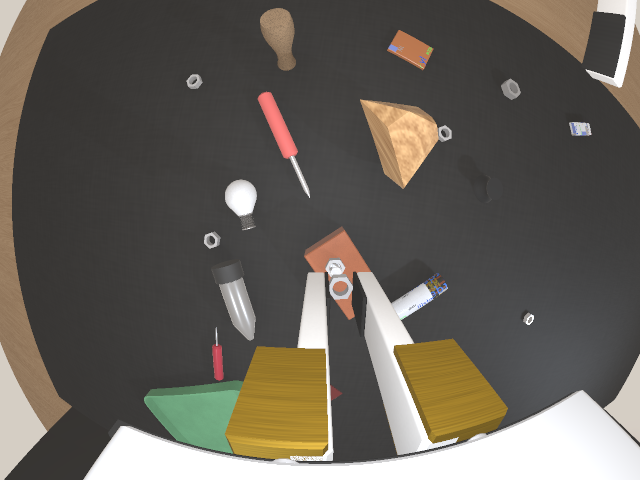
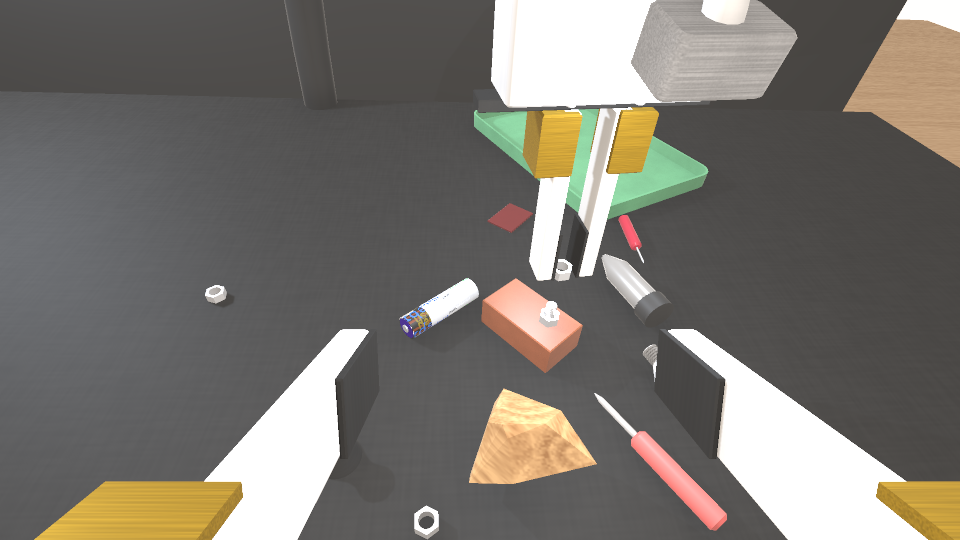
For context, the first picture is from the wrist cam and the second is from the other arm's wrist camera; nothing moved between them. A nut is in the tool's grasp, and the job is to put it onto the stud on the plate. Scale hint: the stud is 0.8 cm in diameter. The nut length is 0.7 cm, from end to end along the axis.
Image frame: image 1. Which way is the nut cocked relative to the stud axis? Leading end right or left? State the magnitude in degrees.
0°
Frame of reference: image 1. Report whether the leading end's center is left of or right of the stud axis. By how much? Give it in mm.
0.5 mm right
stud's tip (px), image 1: (336, 272)
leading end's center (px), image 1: (339, 284)
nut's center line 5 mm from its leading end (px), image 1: (340, 287)
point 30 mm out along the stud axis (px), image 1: (339, 287)
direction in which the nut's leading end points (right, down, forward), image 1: [0.00, -0.15, 0.99]
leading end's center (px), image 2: (559, 273)
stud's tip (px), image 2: (551, 304)
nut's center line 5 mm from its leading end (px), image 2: (561, 268)
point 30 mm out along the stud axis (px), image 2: (558, 273)
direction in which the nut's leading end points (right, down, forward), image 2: [-0.05, 0.72, 0.69]
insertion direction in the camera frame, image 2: [-0.04, 0.74, 0.67]
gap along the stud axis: 31.2 mm
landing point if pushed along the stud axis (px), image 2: (552, 307)
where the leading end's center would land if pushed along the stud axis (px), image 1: (336, 269)
